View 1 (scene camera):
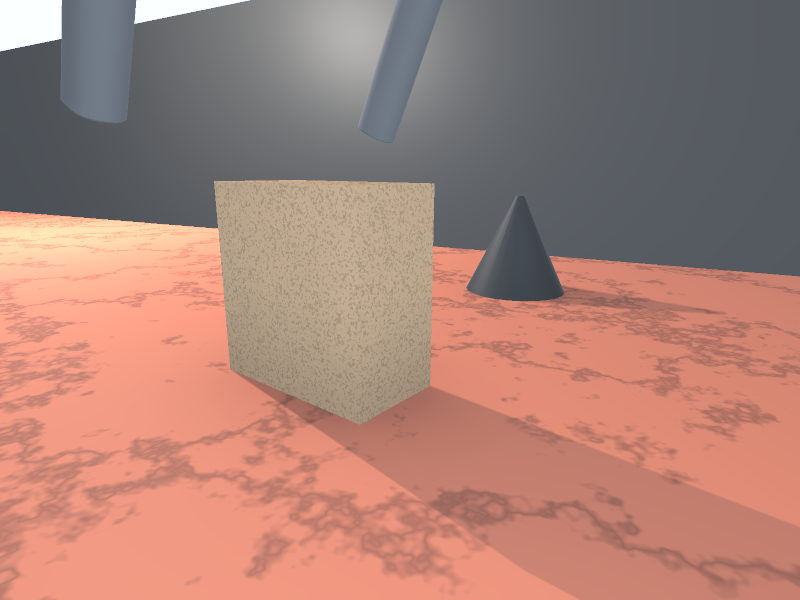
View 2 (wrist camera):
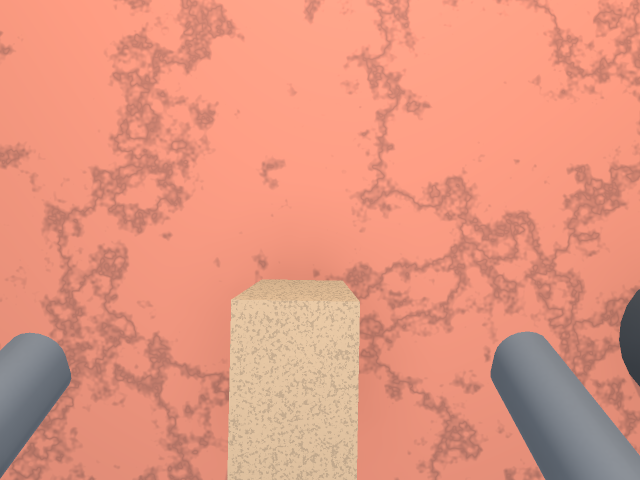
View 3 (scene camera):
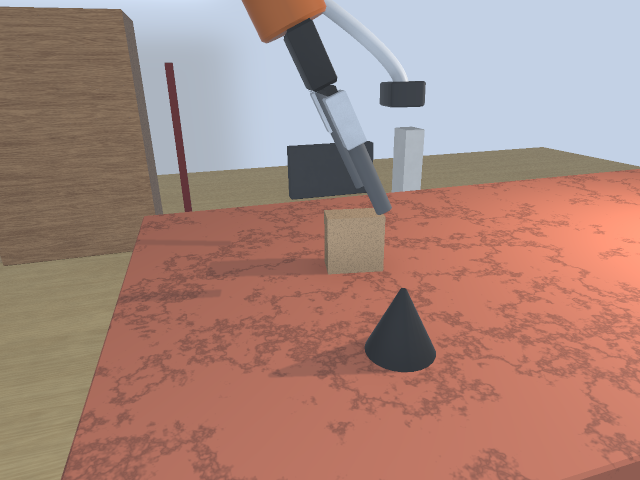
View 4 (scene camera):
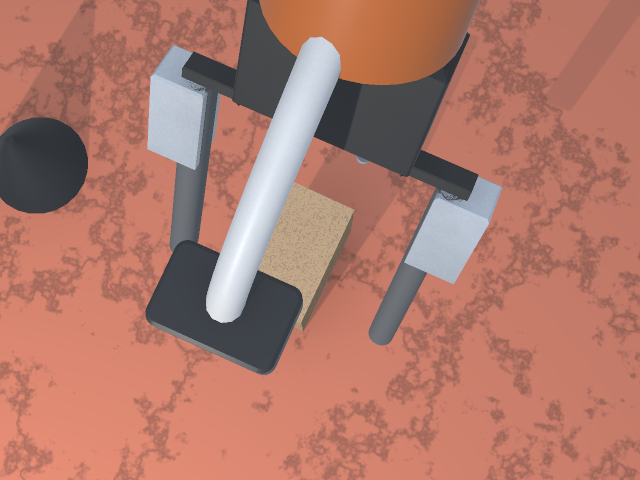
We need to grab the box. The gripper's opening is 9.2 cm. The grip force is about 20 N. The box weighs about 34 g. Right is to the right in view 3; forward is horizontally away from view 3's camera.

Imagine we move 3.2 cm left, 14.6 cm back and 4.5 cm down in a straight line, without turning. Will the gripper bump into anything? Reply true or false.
true
